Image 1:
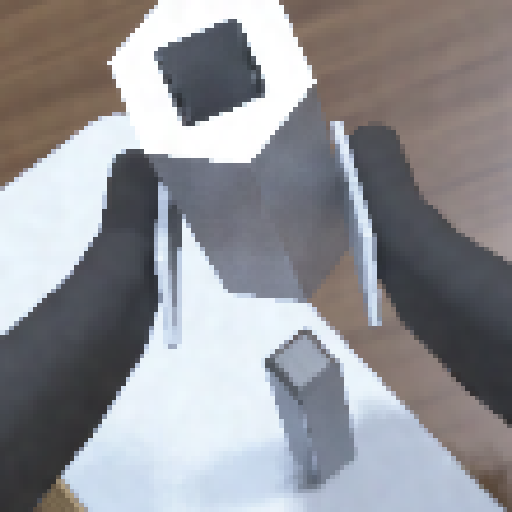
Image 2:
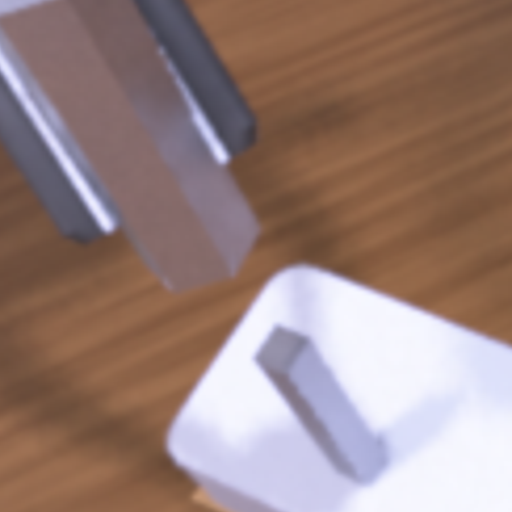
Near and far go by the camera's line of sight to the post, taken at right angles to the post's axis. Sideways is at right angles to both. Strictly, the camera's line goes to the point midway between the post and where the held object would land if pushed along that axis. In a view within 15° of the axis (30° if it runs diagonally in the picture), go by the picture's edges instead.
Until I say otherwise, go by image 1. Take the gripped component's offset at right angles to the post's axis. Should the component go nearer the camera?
Yes
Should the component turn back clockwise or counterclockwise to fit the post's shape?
counterclockwise
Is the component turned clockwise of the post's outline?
Yes.
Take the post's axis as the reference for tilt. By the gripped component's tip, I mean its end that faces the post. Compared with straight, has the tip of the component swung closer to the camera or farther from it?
farther
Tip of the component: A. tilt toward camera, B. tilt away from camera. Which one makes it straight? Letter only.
A
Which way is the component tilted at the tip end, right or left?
Right
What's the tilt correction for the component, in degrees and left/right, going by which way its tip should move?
3° left
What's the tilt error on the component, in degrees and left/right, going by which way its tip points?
3° right
